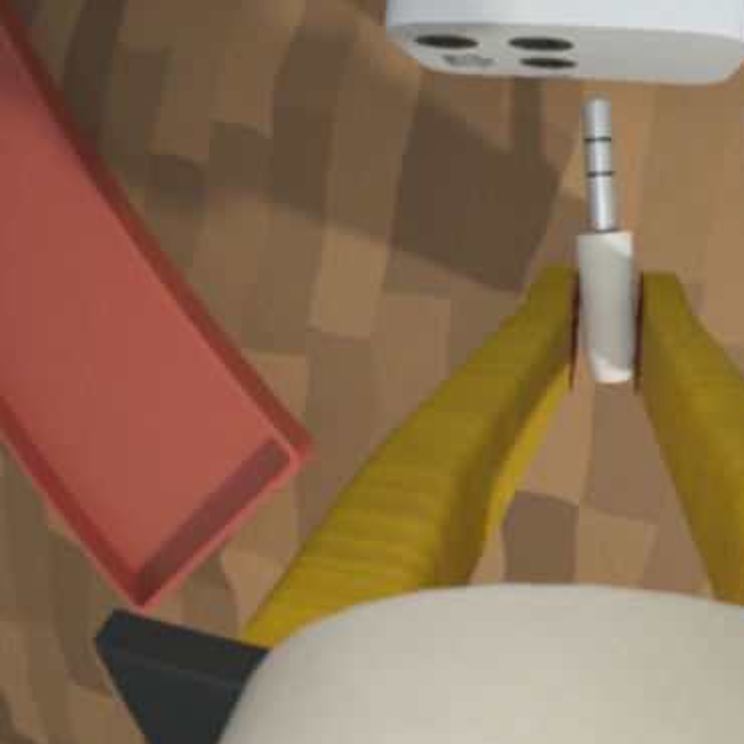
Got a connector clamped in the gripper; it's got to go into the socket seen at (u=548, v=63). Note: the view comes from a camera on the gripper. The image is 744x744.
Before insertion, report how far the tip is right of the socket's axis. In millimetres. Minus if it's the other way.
10.9
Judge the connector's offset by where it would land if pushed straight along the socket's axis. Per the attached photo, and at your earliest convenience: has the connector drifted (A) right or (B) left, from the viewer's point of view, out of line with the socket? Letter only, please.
A
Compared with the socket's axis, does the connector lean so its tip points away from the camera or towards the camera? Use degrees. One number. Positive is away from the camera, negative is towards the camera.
2
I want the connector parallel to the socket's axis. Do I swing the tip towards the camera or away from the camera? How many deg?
towards, 2°
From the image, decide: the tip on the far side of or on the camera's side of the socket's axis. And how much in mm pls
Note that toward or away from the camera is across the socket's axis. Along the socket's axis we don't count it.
Can't tell exactly from this view: probably between 1.0 mm to the far side and 11.0 mm to the far side. I'd look again from closer, or from another side.
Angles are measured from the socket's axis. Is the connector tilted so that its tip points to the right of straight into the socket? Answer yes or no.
no
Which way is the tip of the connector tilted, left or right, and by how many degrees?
Left, 6 degrees
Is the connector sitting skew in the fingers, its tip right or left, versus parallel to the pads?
left
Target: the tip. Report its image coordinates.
(595, 99)
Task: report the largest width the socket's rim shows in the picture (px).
31 px
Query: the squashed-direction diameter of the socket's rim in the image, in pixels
6 px
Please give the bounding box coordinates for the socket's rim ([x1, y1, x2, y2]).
[532, 60, 563, 66]
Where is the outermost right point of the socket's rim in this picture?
(563, 64)
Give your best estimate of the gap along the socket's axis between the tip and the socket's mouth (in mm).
6.8 mm
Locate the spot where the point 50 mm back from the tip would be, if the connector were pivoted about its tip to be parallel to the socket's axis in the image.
(584, 322)
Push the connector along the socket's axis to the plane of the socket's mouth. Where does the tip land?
(597, 69)
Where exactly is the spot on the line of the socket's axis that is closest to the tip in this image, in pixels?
(546, 93)
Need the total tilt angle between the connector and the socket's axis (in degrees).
6°
